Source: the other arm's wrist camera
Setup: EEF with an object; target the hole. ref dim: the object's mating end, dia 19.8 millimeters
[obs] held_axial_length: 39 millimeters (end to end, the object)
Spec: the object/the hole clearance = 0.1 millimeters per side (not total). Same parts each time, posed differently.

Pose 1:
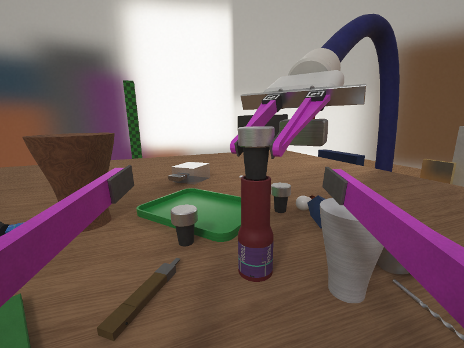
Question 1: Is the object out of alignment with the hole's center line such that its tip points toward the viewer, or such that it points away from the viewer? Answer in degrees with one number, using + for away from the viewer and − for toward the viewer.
0

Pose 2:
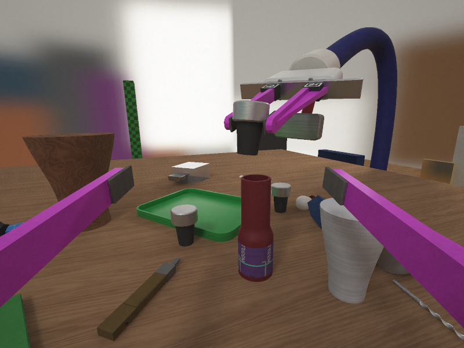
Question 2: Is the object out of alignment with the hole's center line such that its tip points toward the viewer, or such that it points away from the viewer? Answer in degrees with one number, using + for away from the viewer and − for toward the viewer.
-3

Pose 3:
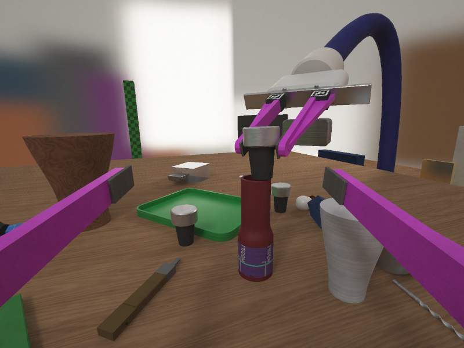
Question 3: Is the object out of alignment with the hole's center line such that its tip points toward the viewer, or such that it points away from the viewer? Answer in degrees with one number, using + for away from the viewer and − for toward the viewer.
-1

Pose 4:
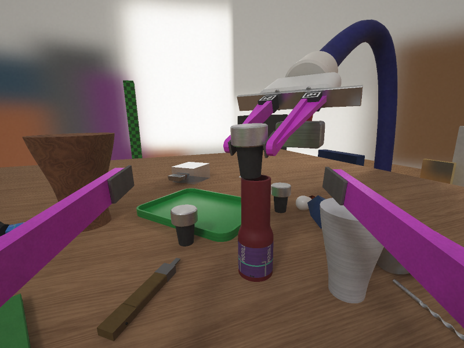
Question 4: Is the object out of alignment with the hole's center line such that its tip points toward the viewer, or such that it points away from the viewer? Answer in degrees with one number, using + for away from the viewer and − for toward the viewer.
4

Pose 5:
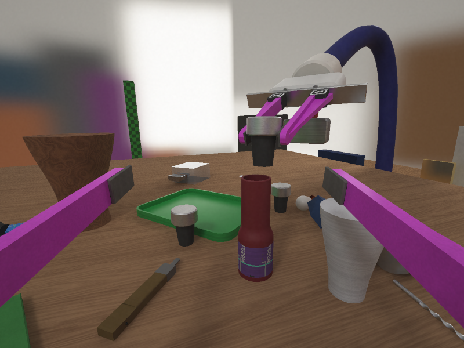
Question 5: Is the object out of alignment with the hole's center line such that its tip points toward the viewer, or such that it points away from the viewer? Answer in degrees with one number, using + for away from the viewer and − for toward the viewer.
-3

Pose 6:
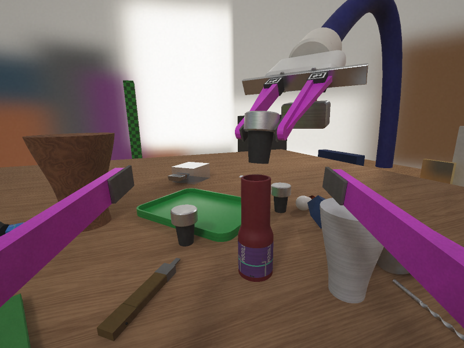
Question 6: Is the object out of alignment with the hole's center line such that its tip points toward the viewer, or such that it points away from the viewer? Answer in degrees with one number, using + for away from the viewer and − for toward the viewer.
-7

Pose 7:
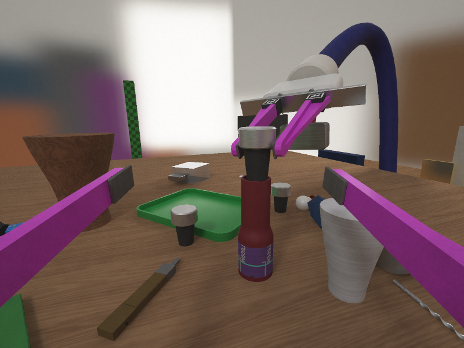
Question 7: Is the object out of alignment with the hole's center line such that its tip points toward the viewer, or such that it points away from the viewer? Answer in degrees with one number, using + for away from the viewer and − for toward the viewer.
2

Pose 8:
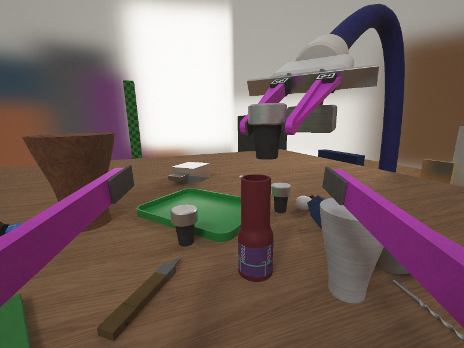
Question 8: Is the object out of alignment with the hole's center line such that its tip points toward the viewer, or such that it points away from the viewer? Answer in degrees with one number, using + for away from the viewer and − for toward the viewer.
0
